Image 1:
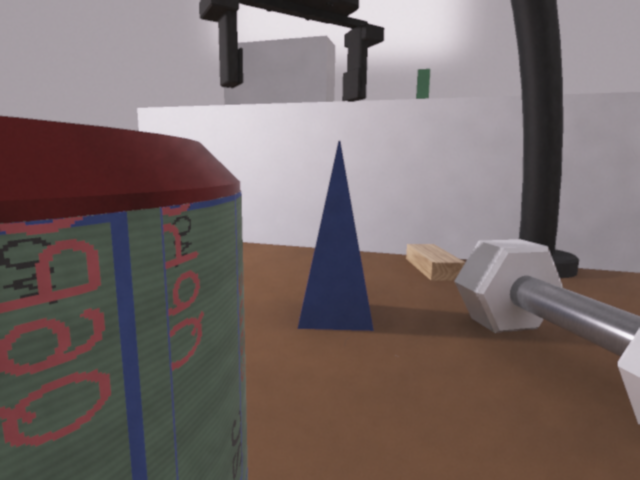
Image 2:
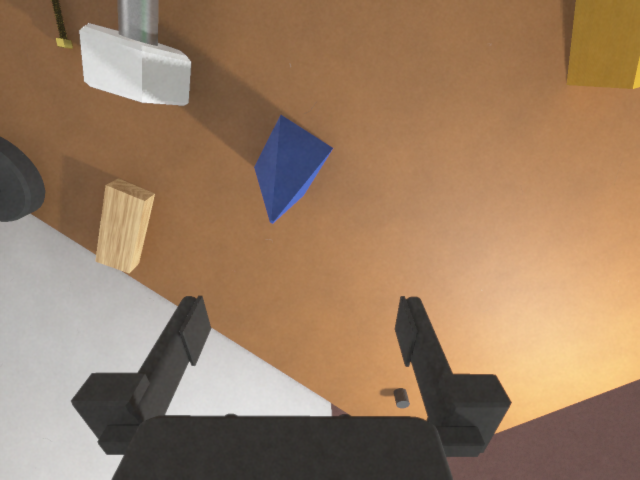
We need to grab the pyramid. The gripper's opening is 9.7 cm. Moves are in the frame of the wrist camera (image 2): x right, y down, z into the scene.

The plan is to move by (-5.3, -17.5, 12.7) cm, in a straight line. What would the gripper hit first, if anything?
The pyramid

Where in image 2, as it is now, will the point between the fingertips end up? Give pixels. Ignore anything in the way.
(254, 94)
